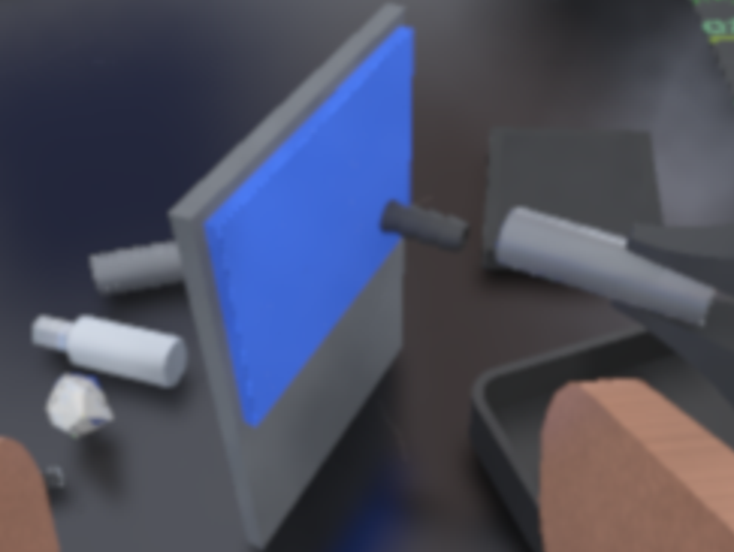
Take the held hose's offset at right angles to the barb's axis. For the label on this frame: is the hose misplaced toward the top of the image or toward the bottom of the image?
Top
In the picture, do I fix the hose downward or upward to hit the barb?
Fix it downward in the picture.
